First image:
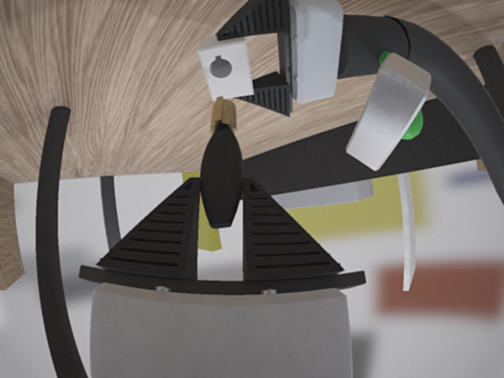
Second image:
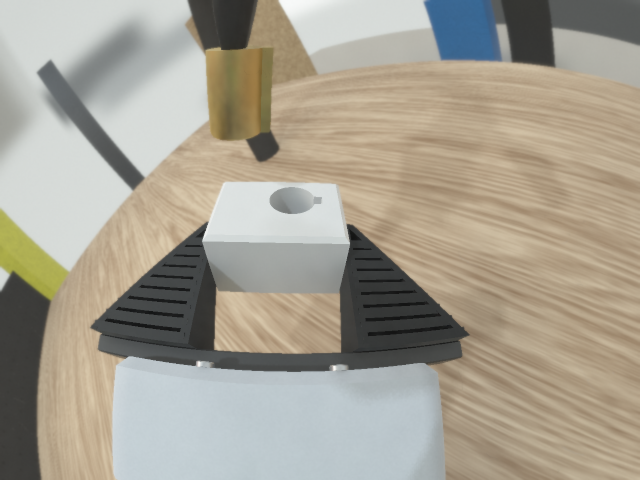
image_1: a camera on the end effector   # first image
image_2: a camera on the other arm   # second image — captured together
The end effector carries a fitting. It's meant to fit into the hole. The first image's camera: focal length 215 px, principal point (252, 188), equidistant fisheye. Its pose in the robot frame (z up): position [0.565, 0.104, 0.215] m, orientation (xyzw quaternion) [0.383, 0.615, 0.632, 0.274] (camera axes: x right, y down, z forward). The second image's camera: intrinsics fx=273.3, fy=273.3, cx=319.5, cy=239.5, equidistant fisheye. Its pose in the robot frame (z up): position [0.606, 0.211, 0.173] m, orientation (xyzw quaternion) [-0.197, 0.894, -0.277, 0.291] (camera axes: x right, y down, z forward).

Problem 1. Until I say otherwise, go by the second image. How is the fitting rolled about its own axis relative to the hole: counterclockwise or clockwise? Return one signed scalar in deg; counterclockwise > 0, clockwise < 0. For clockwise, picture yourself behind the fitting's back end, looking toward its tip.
5
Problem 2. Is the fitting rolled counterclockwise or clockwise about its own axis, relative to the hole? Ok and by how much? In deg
Counterclockwise, 5 degrees
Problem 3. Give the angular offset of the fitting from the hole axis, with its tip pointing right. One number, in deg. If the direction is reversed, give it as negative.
-1
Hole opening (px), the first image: (220, 68)
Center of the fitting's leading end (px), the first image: (224, 108)
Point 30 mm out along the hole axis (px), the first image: (218, 90)
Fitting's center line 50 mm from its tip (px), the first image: (221, 166)
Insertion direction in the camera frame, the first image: [-0.06, -0.85, 0.53]
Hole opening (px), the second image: (292, 199)
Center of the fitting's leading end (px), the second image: (236, 131)
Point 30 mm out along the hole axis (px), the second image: (295, 117)
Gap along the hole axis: 0.025 m
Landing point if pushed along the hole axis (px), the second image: (242, 198)
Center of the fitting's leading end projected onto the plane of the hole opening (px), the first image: (225, 88)
